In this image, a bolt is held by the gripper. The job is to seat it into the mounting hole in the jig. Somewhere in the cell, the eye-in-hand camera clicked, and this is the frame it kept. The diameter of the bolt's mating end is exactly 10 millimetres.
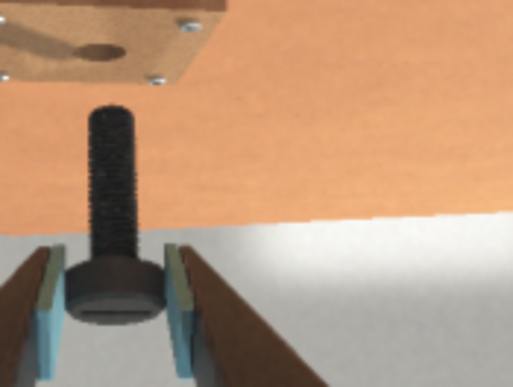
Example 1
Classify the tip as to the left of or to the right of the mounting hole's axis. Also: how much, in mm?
Right, 2.3 mm
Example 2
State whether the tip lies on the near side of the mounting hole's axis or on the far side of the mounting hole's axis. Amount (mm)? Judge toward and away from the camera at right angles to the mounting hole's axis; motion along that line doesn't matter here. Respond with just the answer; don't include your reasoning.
Far side, 7.7 mm
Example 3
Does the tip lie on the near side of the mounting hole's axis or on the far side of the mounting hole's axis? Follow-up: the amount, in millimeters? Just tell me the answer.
Far side, 7.7 mm
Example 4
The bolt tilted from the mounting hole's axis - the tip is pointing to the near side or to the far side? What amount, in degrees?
Far side, 17 degrees
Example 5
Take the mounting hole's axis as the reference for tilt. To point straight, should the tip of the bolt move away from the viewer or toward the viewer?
toward
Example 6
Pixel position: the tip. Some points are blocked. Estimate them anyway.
(111,116)
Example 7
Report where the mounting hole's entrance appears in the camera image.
(99,52)
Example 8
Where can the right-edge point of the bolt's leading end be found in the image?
(134,116)
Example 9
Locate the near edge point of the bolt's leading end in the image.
(111,103)
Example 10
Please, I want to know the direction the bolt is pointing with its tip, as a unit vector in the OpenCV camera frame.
[-0.03, -0.90, 0.43]
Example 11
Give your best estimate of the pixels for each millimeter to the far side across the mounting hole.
1.6
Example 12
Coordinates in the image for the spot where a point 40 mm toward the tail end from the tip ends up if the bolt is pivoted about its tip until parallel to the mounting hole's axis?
(113,310)
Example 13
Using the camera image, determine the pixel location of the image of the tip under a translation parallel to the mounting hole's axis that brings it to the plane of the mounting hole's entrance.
(110,64)
